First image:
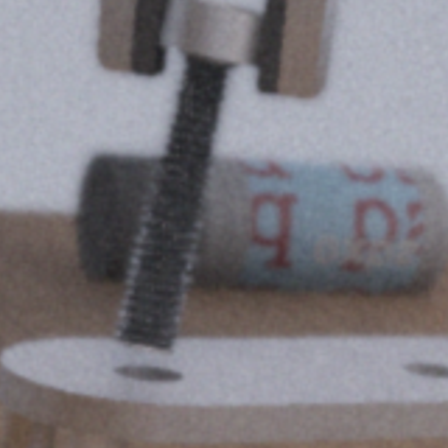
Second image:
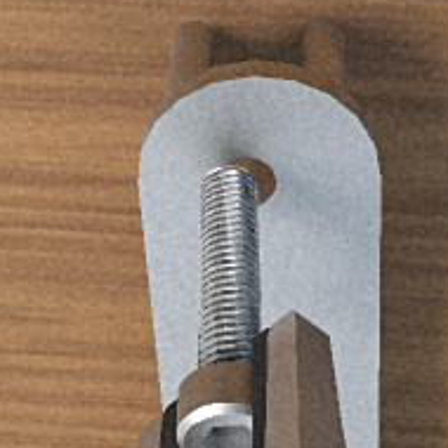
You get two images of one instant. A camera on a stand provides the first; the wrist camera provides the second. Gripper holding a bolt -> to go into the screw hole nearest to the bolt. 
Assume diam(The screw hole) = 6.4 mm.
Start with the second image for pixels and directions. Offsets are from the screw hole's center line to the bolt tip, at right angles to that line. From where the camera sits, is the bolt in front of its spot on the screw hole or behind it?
in front

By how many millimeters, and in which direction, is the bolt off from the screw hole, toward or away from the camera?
1.5 mm toward the camera

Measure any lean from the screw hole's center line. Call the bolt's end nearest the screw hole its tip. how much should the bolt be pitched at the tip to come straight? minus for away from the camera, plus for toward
-8.7°

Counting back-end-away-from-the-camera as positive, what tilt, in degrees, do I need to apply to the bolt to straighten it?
-8.7 degrees

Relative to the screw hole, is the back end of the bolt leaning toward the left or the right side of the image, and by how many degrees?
Toward the right side, 2.5 degrees

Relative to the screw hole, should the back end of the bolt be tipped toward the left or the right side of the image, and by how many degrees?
Toward the left side, 2.5 degrees

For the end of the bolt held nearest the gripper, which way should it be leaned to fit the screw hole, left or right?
left

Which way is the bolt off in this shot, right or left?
It's off to the left.

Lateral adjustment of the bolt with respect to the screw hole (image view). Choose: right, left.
Right
